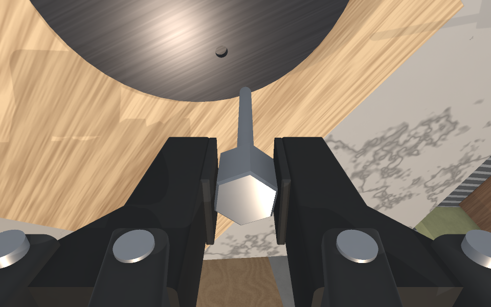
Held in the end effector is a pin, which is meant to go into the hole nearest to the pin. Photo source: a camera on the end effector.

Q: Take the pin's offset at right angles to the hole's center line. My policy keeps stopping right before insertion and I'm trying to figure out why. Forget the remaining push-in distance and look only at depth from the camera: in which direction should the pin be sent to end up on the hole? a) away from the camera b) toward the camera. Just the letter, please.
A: b

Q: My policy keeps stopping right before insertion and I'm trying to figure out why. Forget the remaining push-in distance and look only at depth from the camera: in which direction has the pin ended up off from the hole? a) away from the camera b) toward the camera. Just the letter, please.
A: a

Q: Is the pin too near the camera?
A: No

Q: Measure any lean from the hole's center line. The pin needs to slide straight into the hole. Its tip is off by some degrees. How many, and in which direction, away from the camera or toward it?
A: 16 degrees, away from the camera.

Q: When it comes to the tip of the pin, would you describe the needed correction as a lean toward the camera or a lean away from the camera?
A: Toward

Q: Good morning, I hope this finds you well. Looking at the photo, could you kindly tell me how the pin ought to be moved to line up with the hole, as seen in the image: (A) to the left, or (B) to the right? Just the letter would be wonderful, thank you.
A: A

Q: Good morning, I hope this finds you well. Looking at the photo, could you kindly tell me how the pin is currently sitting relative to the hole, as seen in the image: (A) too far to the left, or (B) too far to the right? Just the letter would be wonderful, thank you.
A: B

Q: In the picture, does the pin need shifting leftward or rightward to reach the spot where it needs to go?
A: It needs shifting leftward.

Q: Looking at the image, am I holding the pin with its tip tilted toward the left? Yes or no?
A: No
